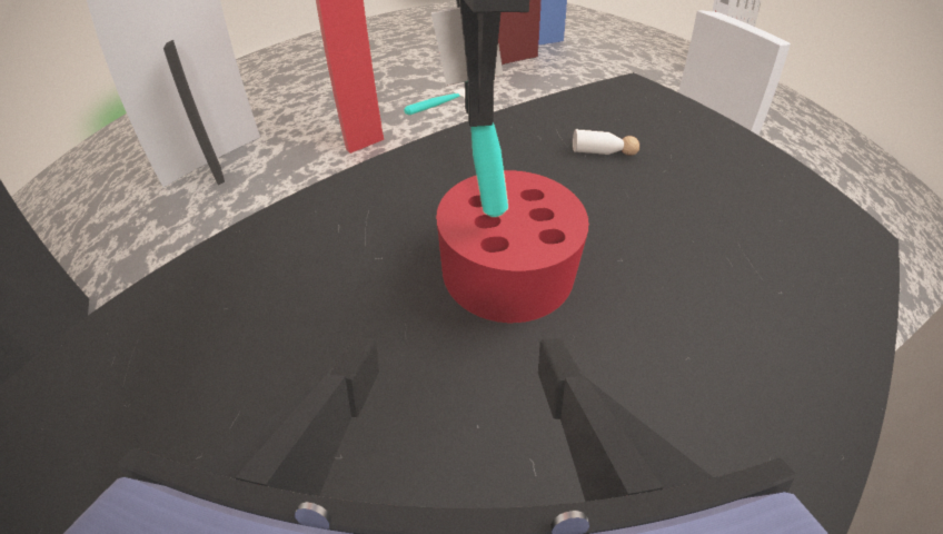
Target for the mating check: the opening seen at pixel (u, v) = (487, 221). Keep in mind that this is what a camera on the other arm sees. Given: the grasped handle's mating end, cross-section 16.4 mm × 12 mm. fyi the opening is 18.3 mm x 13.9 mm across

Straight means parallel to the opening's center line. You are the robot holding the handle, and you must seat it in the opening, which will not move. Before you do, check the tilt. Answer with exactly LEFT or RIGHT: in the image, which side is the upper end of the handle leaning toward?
LEFT
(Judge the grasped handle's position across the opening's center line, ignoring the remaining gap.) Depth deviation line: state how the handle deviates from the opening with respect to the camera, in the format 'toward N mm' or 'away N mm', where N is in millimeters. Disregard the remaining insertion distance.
toward 6.1 mm
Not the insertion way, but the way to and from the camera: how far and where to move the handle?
6.1 mm farther from the camera
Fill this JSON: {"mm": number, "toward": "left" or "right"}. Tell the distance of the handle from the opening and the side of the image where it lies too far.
{"mm": 5.7, "toward": "right"}
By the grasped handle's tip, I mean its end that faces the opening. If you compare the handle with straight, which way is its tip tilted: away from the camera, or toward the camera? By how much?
Toward the camera, 3.8 degrees
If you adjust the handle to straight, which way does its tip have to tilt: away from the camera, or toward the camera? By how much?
Away from the camera, 3.8 degrees
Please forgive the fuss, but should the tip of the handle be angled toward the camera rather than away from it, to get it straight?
No
